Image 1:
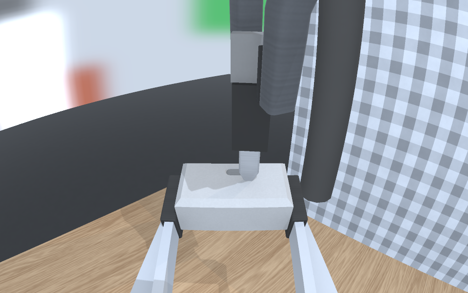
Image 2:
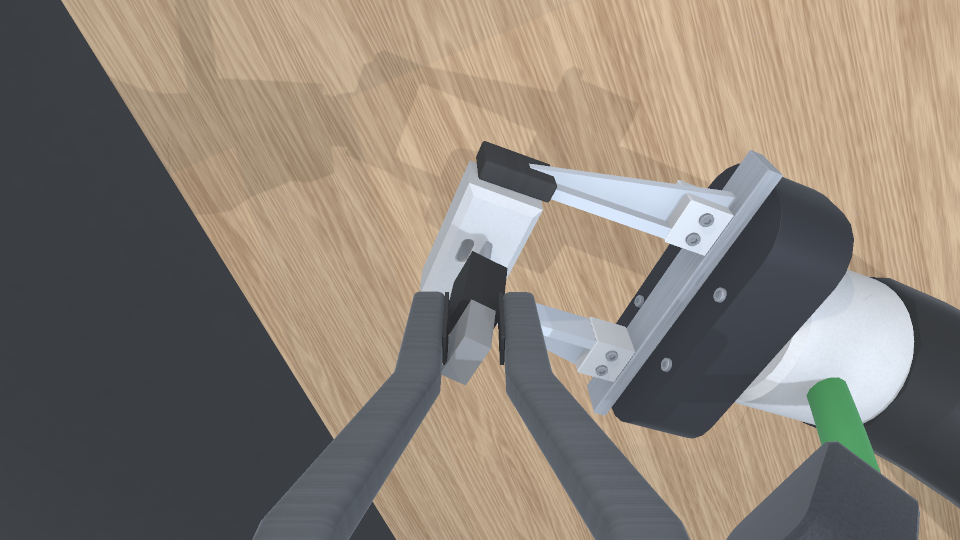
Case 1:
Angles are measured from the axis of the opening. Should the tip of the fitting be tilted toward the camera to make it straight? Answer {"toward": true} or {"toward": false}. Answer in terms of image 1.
{"toward": false}
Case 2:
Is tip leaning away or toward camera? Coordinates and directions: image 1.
toward
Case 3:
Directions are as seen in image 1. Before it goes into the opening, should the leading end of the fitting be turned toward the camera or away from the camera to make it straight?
away
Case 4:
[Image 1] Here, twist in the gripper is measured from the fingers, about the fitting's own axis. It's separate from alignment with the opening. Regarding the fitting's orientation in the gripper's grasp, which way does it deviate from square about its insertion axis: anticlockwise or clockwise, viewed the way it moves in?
Clockwise
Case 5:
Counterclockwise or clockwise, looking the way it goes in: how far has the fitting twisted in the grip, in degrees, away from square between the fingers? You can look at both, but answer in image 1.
clockwise, 26 degrees
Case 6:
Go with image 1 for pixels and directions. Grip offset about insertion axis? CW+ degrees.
+26°
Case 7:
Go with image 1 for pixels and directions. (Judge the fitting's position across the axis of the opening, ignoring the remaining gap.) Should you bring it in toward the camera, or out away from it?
Out away from it
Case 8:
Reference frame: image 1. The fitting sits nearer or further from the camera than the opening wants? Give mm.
Nearer, 5 mm.
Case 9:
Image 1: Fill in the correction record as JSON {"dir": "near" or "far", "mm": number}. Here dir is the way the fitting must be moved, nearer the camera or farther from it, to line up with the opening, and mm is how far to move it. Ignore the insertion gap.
{"dir": "far", "mm": 5}
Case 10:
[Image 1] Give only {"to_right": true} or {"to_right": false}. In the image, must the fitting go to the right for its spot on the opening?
{"to_right": false}
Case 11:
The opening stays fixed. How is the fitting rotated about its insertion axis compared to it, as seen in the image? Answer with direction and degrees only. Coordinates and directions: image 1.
clockwise 5 degrees
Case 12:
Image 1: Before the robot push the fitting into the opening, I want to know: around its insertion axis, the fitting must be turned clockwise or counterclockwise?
Counterclockwise
